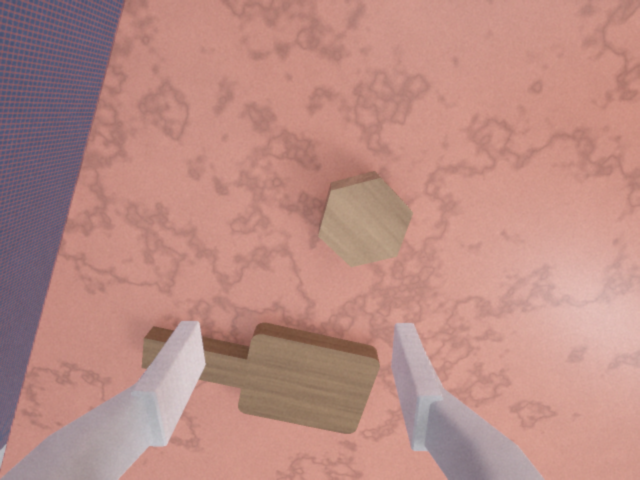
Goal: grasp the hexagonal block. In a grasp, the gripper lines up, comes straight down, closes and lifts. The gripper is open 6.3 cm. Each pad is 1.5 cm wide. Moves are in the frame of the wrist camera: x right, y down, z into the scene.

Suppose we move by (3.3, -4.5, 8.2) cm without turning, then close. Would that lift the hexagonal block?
Yes.

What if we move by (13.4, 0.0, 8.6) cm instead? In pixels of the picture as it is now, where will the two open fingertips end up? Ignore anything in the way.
(483, 299) and (593, 300)

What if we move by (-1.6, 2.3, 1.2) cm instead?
(169, 397) and (340, 399)

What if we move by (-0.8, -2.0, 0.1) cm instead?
(180, 284) and (368, 285)

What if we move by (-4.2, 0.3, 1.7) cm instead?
(108, 339) and (272, 340)

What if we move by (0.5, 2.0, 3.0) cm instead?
(239, 370) and (390, 372)

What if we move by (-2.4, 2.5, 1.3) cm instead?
(151, 399) and (320, 401)

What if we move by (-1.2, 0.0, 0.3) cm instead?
(169, 341) and (354, 343)

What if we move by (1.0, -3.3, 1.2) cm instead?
(242, 245) and (414, 245)
